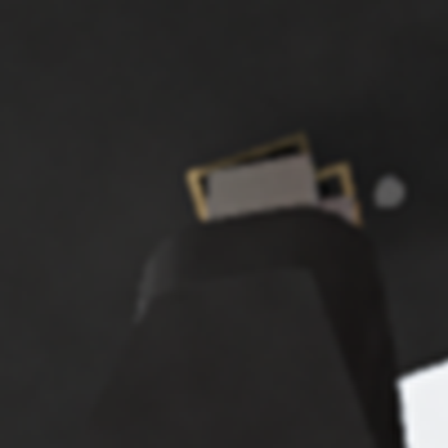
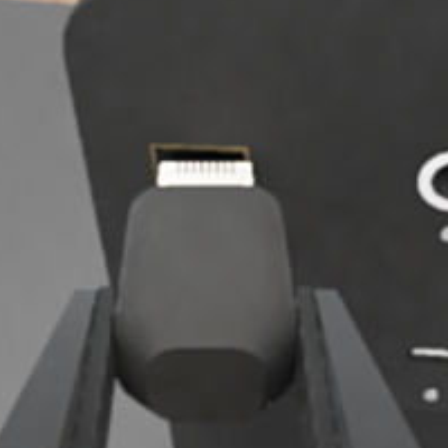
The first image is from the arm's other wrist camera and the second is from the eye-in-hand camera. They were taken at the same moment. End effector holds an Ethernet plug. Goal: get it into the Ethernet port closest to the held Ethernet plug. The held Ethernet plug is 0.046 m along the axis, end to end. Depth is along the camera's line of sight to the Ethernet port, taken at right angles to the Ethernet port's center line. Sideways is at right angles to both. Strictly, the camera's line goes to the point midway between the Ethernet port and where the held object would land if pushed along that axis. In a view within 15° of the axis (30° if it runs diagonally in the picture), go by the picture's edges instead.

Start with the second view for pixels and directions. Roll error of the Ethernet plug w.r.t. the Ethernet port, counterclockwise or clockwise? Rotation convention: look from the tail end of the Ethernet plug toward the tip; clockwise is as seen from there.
Clockwise
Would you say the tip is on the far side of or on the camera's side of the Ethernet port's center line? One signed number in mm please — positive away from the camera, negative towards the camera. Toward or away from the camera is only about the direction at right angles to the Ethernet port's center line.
-0.4
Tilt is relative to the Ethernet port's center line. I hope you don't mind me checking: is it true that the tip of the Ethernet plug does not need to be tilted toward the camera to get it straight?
No
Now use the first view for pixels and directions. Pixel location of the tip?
(276, 243)
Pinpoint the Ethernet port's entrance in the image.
(268, 233)
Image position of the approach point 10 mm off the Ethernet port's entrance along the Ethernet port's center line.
(308, 314)
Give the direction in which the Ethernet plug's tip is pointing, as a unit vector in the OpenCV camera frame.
[0.00, -0.55, 0.83]
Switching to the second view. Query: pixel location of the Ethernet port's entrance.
(201, 171)
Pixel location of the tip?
(205, 185)
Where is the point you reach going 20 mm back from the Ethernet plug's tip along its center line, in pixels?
(205, 256)
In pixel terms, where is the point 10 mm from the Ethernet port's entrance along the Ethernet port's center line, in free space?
(186, 217)
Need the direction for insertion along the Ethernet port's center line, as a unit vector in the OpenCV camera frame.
[0.18, -0.72, 0.67]
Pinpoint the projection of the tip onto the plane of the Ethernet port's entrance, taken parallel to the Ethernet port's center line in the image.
(209, 171)
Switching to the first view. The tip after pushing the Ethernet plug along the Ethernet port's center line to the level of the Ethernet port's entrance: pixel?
(264, 219)
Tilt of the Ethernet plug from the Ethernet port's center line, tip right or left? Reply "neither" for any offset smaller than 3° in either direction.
Right
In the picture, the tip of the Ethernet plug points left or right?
right
